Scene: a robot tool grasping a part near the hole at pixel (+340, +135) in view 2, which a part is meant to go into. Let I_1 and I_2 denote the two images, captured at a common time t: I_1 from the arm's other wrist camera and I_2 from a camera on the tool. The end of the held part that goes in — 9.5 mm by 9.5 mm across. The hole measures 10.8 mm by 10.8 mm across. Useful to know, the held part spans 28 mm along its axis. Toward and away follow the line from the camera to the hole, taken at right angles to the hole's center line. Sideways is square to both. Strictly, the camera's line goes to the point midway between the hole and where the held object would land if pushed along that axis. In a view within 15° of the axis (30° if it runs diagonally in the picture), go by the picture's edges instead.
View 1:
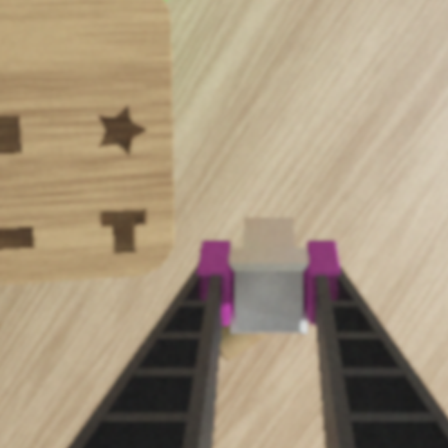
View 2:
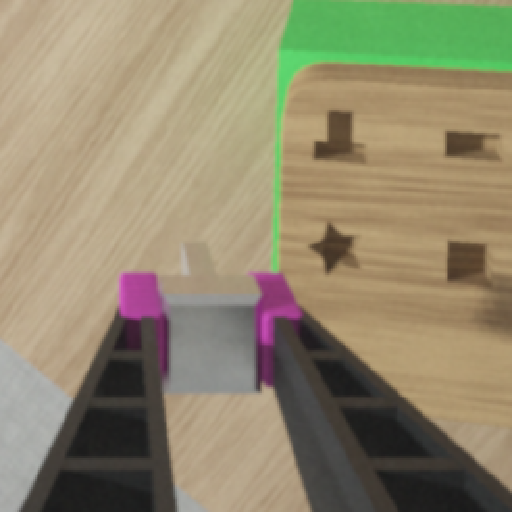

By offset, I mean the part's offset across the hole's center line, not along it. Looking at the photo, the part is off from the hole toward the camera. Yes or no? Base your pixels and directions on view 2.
No

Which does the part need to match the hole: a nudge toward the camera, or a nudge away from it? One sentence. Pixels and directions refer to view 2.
It needs a nudge toward the camera.

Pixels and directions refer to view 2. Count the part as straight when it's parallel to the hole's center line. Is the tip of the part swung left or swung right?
It's swung left.

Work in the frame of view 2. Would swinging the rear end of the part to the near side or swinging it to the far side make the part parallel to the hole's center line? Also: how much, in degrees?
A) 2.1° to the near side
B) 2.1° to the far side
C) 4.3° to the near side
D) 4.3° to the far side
D

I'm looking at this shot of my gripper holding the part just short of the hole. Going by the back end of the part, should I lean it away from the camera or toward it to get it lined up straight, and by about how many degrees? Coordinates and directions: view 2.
Away from the camera, 4.3°

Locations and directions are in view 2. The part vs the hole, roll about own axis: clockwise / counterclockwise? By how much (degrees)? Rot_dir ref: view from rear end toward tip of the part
Counterclockwise, 1.3°
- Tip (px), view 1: (268, 240)
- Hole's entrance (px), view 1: (123, 231)
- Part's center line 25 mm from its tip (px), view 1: (268, 295)
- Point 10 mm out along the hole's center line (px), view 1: (128, 246)
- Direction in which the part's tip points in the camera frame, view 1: [0.00, -0.41, 0.91]
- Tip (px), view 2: (194, 269)
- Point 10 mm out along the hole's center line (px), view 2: (341, 148)
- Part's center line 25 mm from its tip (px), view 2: (210, 338)
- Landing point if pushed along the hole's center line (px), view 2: (223, 184)
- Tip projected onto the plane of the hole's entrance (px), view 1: (224, 175)
